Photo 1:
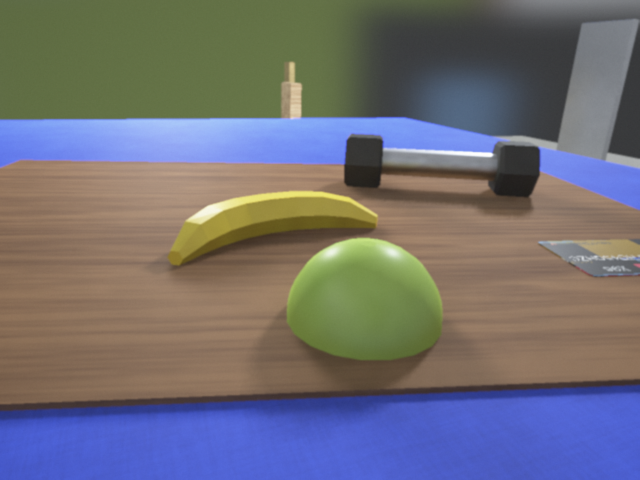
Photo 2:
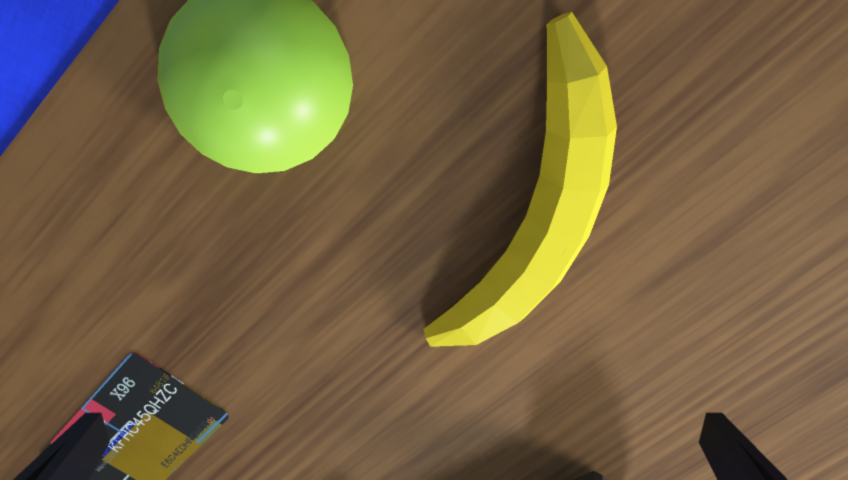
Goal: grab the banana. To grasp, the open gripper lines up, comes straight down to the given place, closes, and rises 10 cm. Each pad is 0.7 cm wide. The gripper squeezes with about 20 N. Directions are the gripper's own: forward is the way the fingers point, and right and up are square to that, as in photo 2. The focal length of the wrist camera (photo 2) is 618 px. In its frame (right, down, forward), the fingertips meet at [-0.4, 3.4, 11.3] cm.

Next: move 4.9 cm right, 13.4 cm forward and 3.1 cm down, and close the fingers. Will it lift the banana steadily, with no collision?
Yes

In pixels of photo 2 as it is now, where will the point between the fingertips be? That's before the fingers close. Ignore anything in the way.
[536, 251]
